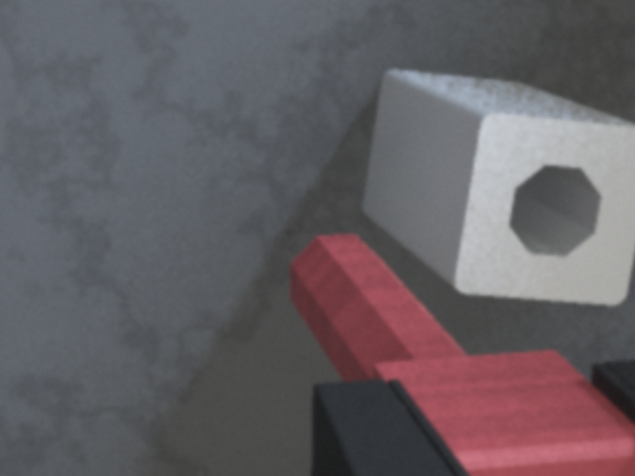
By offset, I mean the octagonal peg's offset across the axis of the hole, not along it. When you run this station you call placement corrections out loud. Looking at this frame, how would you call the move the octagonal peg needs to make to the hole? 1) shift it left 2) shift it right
2
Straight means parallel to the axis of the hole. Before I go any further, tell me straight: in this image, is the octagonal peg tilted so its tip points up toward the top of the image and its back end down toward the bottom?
Yes
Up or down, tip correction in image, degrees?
Down 3.7°
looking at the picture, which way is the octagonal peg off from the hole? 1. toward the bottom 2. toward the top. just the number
1
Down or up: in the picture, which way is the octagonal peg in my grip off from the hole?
down
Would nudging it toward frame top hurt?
No
